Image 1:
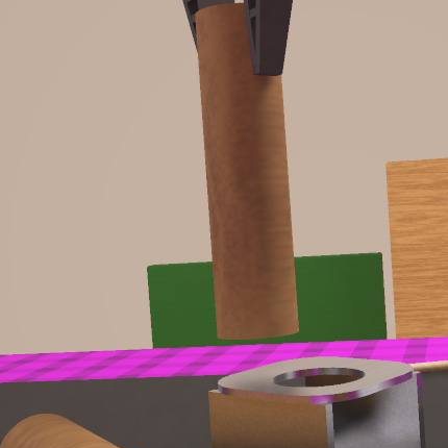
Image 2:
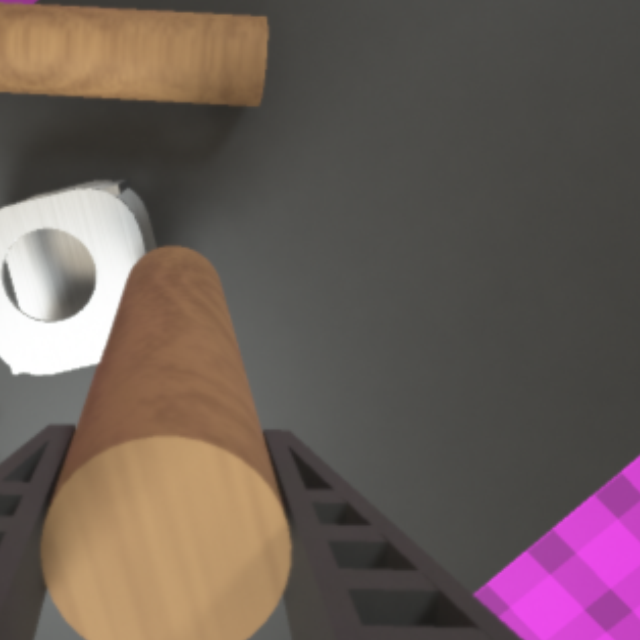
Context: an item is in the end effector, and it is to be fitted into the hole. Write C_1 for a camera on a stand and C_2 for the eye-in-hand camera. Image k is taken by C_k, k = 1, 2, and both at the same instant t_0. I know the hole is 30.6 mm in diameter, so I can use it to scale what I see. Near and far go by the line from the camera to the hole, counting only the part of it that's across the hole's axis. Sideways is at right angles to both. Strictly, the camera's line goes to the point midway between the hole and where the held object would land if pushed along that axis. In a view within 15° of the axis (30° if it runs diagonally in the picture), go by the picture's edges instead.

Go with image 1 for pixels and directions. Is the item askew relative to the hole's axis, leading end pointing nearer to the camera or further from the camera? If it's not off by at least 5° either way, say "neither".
neither
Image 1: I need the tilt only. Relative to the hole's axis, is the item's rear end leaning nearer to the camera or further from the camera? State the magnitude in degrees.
2° further
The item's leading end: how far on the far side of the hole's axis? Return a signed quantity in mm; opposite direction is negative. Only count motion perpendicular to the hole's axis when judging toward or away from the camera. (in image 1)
34.5
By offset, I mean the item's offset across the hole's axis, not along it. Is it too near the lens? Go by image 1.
No
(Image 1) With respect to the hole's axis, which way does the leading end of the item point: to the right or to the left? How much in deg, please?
0°
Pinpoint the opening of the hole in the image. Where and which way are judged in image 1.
[318, 376]
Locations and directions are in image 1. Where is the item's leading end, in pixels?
[258, 334]
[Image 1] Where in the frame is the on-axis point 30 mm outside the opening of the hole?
[312, 284]
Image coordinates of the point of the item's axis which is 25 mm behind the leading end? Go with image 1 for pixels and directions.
[253, 265]
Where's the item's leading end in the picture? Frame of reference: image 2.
[172, 294]
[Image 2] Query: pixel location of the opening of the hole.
[49, 276]
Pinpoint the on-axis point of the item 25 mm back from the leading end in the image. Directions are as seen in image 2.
[172, 319]
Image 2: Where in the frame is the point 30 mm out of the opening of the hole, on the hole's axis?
[23, 300]
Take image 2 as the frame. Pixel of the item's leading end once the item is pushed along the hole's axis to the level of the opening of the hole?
[174, 286]
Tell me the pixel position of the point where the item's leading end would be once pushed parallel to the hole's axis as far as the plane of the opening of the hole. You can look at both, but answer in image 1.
[260, 362]
